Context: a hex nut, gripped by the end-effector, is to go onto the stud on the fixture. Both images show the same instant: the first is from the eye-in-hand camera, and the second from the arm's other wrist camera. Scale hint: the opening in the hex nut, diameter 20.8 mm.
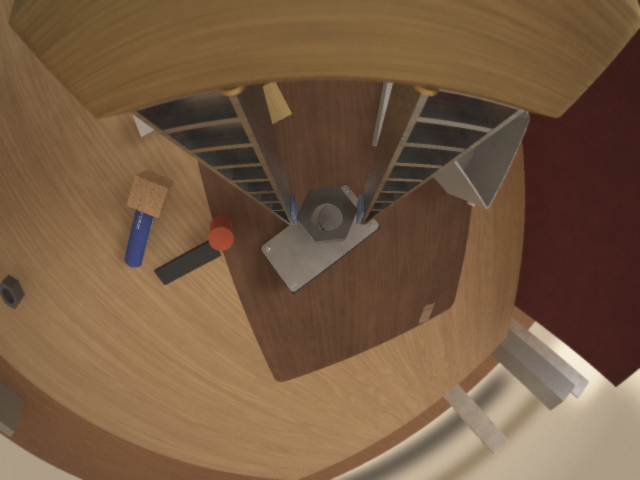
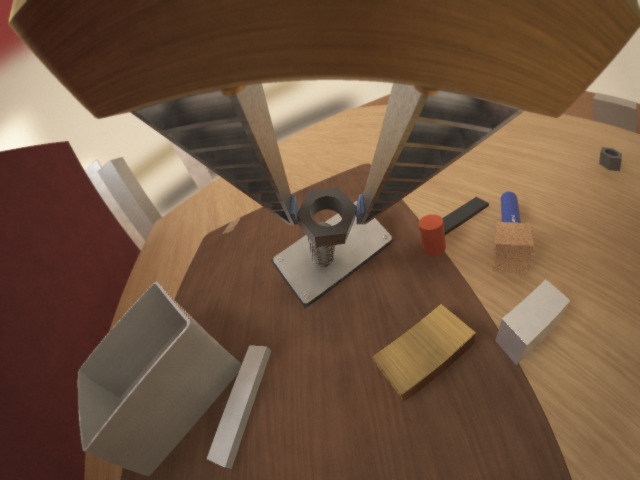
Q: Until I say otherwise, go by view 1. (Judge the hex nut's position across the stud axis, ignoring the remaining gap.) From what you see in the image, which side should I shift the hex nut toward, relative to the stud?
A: The right
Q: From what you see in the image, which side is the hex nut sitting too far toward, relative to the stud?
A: The left
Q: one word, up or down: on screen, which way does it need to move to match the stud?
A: up
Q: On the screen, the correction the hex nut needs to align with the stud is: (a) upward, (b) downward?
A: (a) upward
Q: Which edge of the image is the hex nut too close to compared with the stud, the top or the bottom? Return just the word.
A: bottom
